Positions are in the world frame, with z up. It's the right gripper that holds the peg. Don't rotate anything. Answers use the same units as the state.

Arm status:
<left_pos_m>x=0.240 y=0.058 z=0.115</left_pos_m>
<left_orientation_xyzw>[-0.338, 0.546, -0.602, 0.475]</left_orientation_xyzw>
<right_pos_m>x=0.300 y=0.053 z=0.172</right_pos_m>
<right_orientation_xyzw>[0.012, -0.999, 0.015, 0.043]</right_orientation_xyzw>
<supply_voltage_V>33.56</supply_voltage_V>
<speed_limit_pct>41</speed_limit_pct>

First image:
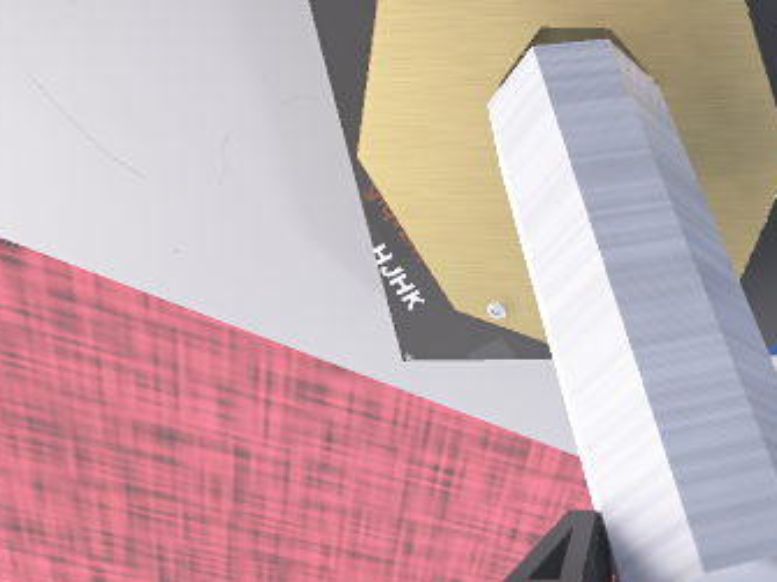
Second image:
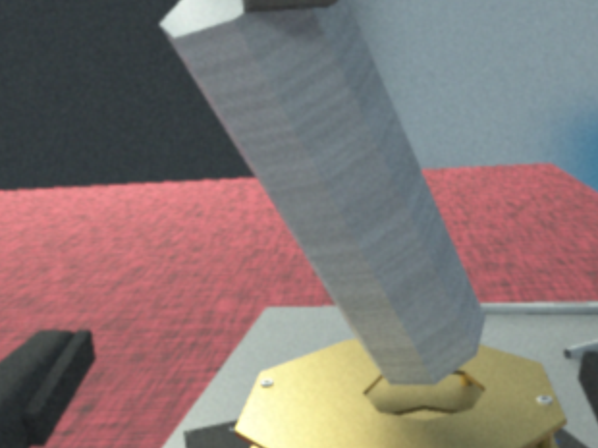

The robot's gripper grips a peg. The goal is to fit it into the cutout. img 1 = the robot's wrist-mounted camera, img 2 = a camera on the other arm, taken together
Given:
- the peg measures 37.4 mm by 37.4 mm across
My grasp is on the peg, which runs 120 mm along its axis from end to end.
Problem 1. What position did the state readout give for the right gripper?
x=0.300 y=0.053 z=0.172
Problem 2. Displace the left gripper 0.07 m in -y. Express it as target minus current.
x=0.000 y=-0.070 z=0.000
